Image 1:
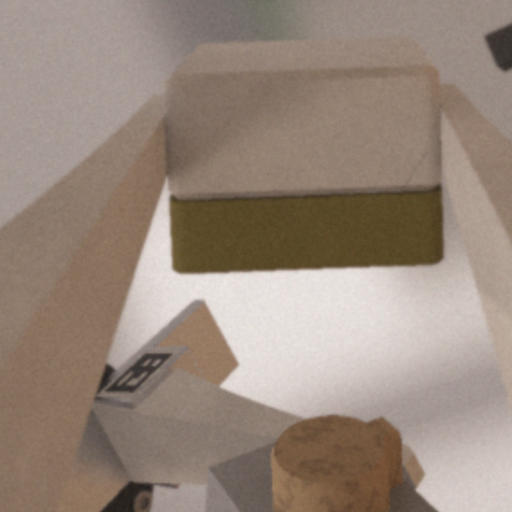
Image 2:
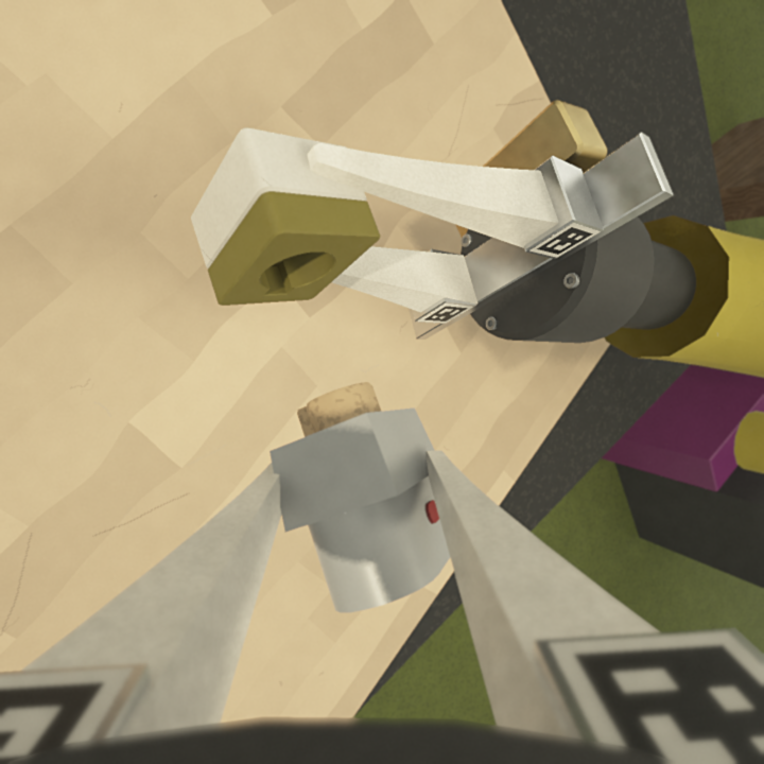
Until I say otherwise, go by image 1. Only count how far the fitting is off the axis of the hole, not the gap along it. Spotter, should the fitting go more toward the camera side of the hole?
No
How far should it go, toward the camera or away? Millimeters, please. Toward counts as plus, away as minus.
-0.8 mm
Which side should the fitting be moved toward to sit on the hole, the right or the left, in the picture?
left
